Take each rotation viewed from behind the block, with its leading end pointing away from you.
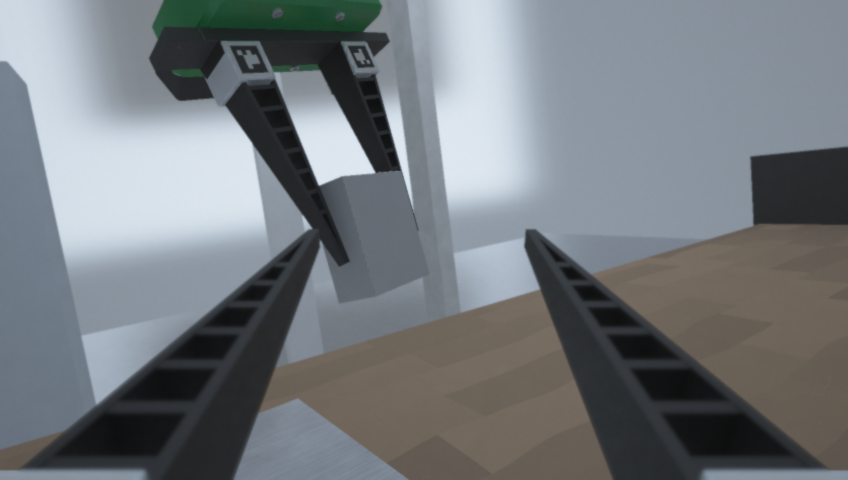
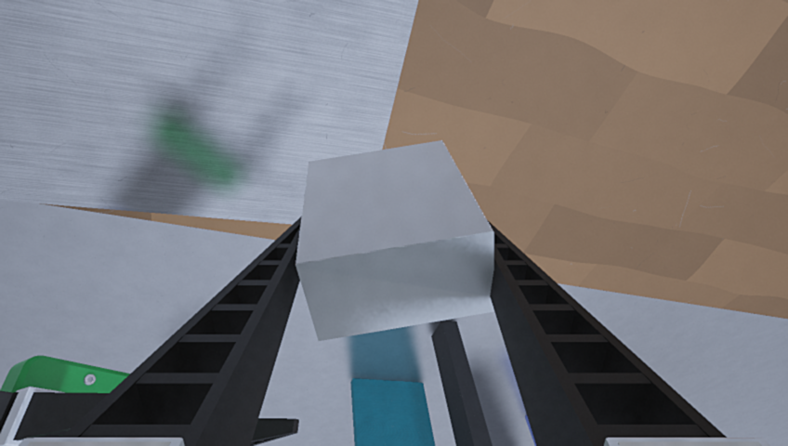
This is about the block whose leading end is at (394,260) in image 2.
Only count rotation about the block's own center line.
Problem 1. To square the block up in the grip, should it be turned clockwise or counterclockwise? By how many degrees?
6.1 degrees clockwise
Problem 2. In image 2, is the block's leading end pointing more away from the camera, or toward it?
Away
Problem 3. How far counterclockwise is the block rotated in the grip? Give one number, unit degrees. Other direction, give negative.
6.1
